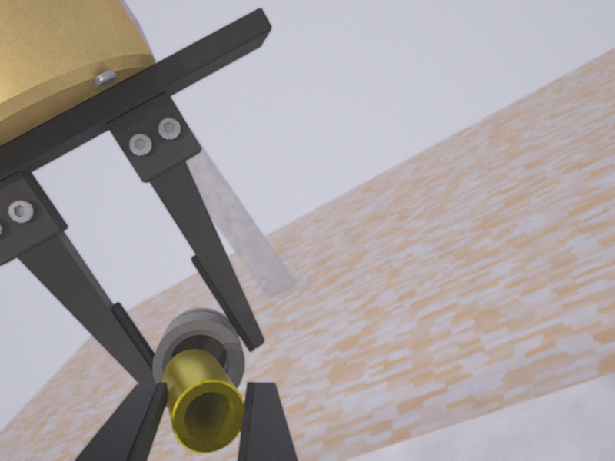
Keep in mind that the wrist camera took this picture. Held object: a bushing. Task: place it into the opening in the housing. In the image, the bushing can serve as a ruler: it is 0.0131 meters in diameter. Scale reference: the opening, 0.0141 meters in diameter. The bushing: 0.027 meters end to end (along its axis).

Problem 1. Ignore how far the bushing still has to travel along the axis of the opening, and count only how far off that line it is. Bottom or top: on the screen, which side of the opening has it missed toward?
bottom
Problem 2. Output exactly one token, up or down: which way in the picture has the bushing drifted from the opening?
down
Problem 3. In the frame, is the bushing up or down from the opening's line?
It's down from the line in the frame.
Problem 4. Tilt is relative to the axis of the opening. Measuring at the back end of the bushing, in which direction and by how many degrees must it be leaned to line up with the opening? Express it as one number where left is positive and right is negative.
+8°
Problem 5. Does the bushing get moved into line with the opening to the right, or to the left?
right
